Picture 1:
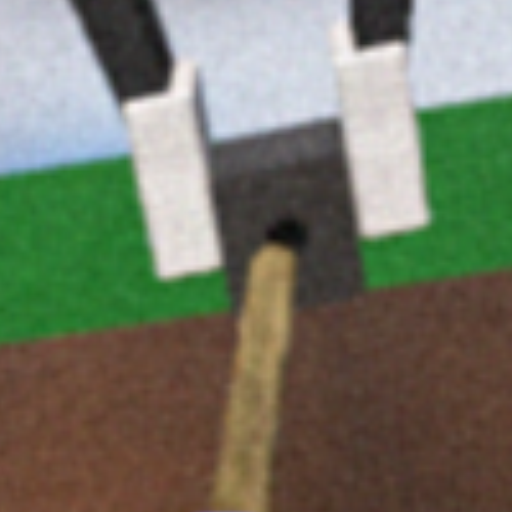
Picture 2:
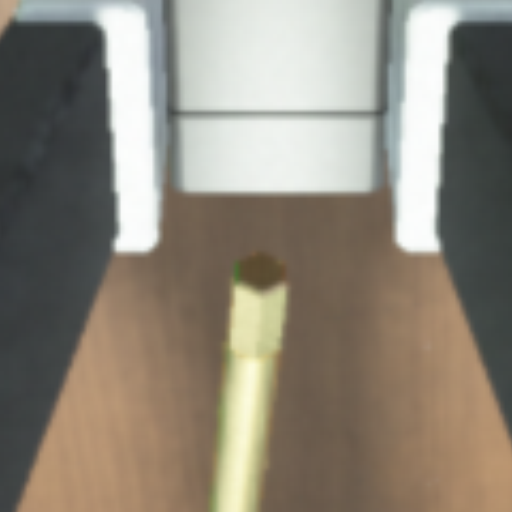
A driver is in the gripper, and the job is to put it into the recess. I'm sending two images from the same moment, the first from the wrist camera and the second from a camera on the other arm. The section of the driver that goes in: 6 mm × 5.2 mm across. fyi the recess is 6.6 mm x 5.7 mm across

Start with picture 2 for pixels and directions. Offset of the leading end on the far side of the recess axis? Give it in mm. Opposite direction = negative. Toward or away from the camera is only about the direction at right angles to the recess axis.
-1.9

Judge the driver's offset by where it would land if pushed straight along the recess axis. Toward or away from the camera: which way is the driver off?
Toward the camera

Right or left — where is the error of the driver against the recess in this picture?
Left

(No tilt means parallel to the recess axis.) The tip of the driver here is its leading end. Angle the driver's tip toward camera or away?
away

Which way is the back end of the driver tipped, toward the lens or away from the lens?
Away from the lens

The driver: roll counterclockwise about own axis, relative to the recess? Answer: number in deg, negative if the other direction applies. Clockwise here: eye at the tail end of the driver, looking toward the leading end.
-3
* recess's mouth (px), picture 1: (288, 239)
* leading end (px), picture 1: (274, 264)
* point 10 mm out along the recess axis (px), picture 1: (288, 260)
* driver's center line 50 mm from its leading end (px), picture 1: (246, 466)
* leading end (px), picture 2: (261, 272)
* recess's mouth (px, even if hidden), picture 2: (277, 122)
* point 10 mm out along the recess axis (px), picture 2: (277, 204)
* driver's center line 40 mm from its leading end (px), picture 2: (235, 502)
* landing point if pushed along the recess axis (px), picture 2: (260, 134)
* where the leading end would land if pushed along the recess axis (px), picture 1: (274, 228)
